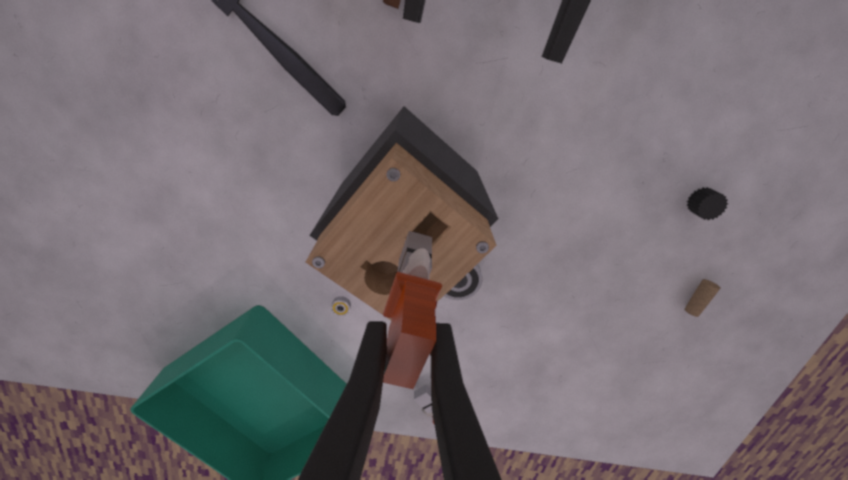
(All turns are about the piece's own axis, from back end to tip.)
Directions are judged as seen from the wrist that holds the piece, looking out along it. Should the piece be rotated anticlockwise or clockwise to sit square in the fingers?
anticlockwise

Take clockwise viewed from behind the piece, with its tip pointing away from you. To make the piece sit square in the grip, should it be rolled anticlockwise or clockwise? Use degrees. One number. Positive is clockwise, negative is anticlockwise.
-16
